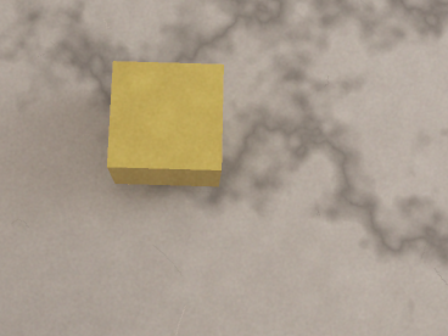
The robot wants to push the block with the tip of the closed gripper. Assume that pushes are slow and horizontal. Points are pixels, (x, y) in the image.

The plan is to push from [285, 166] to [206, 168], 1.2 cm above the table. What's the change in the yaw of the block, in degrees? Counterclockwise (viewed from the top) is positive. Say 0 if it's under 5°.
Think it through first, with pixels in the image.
In the image, it goes mostly left.
The center of mass is at [167, 126].
The push's line passes below the center of mass.
Pushing left, below the center of mass, turns it clockwise.
Answer: -23
